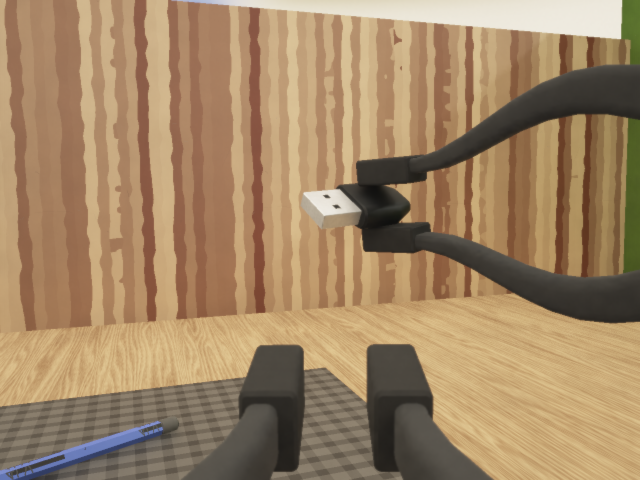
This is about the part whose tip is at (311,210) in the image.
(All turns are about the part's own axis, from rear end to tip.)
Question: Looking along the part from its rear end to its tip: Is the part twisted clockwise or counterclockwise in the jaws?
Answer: Counterclockwise
